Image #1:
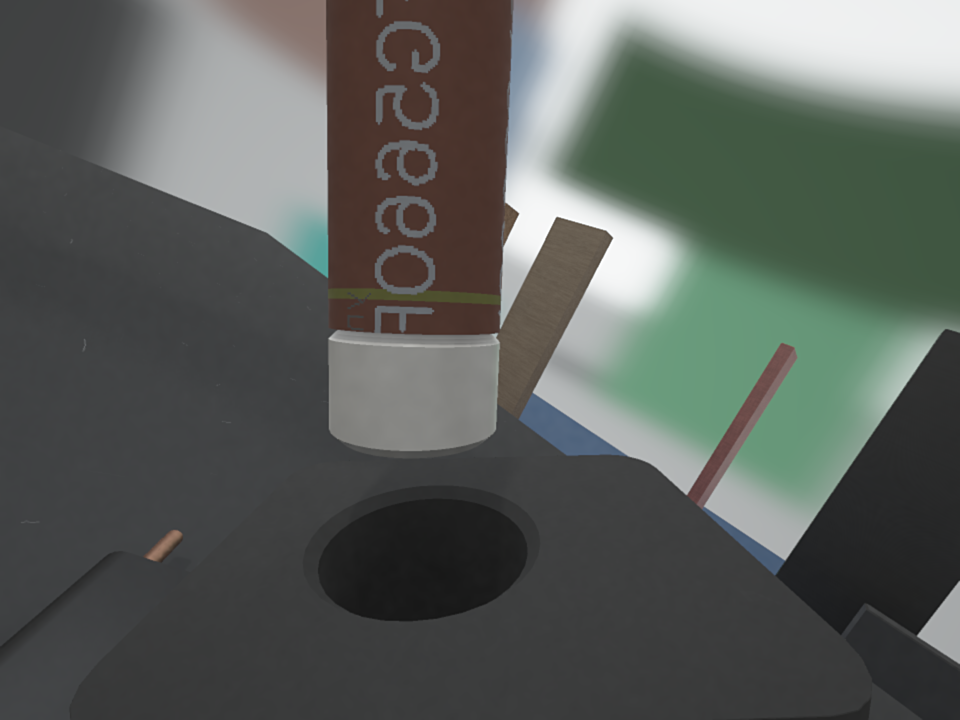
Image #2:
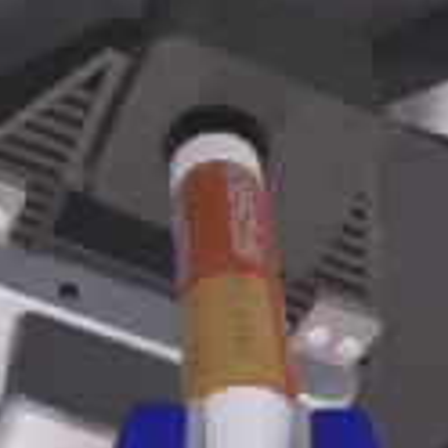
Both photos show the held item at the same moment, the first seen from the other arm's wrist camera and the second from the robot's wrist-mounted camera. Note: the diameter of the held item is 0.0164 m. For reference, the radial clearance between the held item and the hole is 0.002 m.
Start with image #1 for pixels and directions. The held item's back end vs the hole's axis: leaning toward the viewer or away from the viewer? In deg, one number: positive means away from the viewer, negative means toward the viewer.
1

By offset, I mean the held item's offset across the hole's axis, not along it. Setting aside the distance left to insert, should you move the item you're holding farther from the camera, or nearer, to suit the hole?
Nearer

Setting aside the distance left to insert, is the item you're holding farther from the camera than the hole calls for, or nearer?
Farther

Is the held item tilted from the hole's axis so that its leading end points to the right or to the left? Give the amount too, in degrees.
left, 3 degrees

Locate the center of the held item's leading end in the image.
[415, 433]

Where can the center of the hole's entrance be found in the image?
[425, 535]

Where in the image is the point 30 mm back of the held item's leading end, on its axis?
[420, 120]

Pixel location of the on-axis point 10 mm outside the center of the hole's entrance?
[421, 439]

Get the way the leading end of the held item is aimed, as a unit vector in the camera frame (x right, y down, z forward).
[-0.04, 0.99, 0.12]

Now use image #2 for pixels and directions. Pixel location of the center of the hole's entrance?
[214, 154]

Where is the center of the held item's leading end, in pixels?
[214, 169]

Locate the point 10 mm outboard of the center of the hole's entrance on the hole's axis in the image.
[214, 180]

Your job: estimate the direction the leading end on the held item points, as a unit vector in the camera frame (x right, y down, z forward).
[-0.06, -0.54, 0.84]

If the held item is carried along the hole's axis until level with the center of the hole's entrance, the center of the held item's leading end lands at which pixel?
[215, 143]

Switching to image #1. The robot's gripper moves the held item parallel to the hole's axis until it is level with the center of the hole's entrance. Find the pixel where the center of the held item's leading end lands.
[418, 524]
